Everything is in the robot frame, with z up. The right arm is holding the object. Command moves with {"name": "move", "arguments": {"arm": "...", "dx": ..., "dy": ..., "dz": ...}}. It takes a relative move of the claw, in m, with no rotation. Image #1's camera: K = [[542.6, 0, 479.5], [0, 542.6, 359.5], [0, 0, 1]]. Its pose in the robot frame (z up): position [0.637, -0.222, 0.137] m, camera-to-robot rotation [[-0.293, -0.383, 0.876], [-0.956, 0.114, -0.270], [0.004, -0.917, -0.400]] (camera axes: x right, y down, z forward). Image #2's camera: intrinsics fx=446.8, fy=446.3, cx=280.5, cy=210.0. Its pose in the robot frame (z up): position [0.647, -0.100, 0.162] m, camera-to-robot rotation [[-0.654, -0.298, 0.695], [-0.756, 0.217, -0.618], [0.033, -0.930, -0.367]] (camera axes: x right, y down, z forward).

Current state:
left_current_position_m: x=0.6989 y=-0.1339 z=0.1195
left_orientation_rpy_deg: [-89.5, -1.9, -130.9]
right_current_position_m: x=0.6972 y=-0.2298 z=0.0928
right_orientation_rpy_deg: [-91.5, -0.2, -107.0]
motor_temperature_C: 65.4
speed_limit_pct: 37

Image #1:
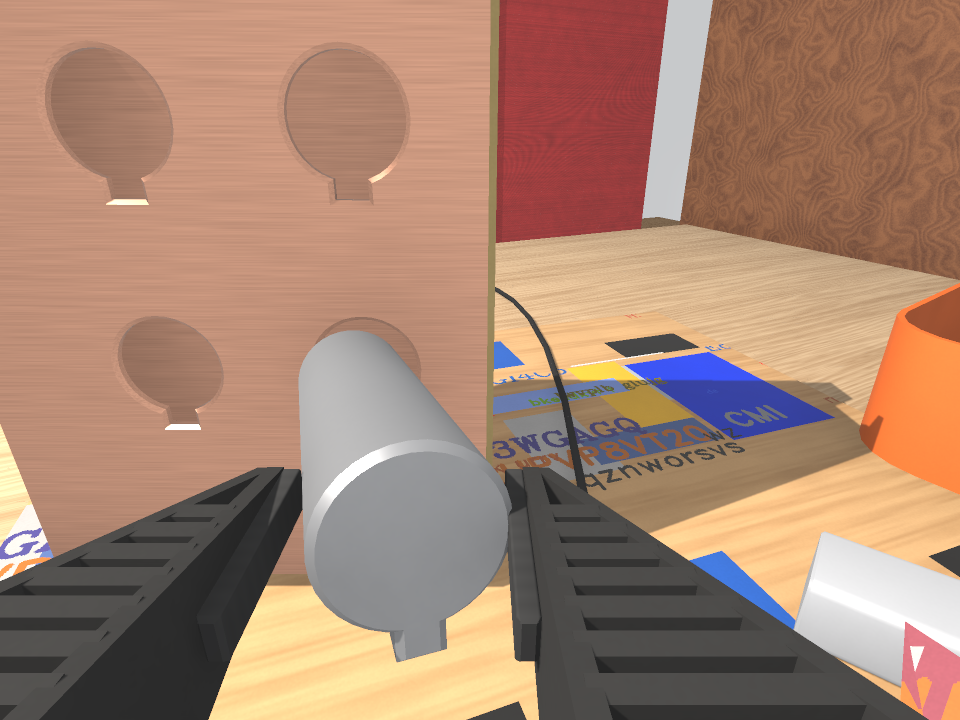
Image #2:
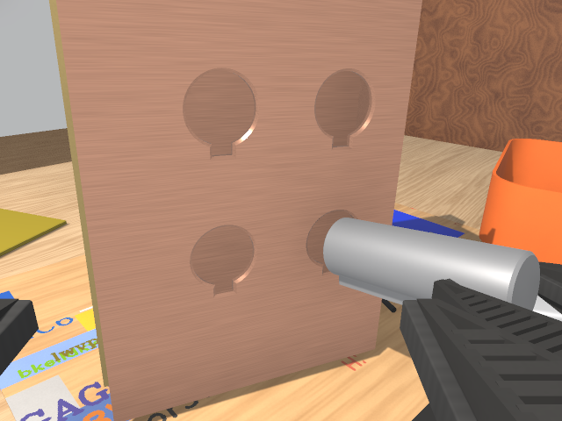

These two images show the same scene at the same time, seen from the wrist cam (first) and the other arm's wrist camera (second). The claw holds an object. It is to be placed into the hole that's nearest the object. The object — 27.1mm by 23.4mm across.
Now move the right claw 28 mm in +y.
{"name": "move", "arguments": {"arm": "right", "dx": 0.0000, "dy": 0.0280, "dz": 0.0000}}

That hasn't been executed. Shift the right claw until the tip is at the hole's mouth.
{"name": "move", "arguments": {"arm": "right", "dx": 0.0071, "dy": -0.0038, "dz": -0.0008}}
